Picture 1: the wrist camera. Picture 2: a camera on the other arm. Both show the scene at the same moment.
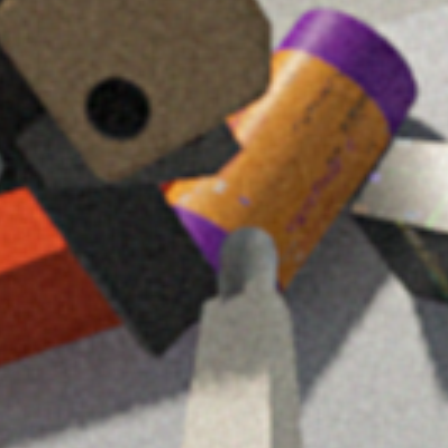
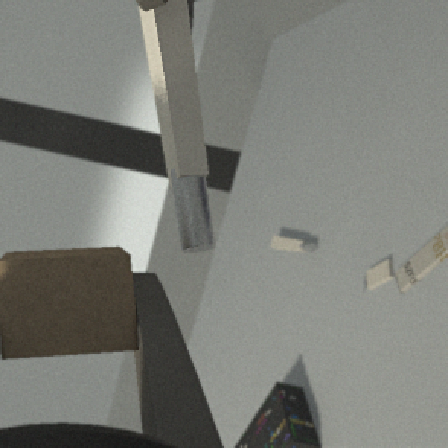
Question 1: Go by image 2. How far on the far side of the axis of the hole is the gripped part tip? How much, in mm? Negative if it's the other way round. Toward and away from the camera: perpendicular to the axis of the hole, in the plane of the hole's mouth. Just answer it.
9.8
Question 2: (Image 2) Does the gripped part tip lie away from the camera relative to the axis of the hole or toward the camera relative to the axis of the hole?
Away
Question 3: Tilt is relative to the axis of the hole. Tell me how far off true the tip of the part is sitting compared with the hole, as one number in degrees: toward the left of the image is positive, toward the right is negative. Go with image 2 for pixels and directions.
-2°
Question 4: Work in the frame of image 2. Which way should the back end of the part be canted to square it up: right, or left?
It should be canted right.
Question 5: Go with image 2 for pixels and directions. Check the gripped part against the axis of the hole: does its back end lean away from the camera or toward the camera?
Away
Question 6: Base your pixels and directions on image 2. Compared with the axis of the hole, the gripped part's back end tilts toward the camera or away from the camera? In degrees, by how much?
Away, 2°
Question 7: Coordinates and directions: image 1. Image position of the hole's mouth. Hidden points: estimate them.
(118, 109)
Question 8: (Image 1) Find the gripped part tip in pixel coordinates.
(248, 250)
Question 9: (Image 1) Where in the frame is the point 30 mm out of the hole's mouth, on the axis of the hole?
(88, 215)
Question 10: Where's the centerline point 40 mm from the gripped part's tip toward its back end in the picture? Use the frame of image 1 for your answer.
(244, 407)
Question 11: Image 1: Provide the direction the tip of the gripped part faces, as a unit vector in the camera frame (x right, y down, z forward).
[0.03, -0.58, 0.81]
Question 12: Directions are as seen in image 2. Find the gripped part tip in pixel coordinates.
(198, 249)
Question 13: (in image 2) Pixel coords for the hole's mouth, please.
(82, 253)
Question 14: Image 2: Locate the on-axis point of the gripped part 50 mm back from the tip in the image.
(169, 53)
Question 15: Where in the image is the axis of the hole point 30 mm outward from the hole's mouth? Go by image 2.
(73, 124)
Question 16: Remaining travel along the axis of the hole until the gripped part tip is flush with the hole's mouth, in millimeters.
0.3 mm
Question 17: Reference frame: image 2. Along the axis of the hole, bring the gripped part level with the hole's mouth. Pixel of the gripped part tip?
(198, 250)
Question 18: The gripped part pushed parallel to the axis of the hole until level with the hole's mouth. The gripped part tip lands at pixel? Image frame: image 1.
(248, 249)
